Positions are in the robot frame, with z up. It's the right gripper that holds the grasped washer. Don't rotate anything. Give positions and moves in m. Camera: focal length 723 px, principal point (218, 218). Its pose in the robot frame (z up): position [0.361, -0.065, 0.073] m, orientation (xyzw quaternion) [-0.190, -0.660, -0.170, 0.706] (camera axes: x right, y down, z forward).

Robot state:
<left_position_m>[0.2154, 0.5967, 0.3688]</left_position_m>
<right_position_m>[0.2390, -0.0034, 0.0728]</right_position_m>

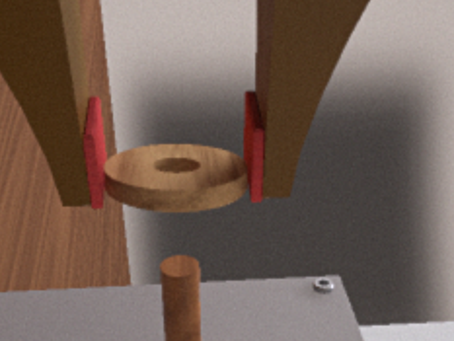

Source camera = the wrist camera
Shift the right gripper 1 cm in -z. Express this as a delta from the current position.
[0.0000, 0.0000, -0.0100]
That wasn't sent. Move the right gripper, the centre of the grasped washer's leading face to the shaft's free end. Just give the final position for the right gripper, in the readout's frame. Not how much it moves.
[0.2392, 0.0144, 0.0728]
